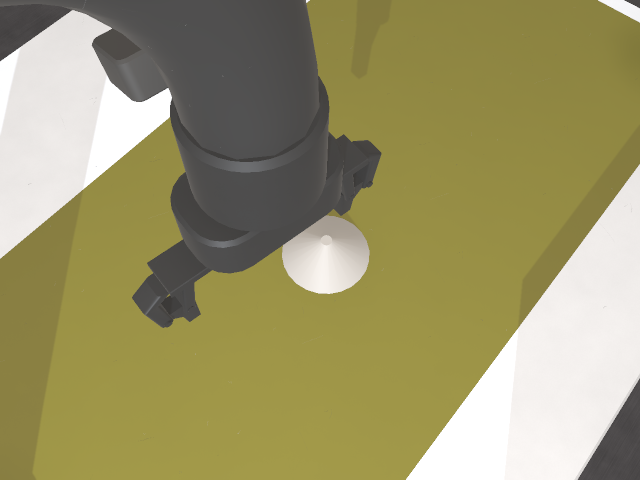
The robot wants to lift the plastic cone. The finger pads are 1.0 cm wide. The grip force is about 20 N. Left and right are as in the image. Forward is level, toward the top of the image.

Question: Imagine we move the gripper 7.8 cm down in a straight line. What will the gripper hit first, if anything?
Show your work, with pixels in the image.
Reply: Path of the gripper's tip: (268, 257) to (274, 304)
Height above the table: 7.8 cm to 0.0 cm
After 5.8 cm, a finger hits the plastic cone at (329, 245).
Answer: The plastic cone
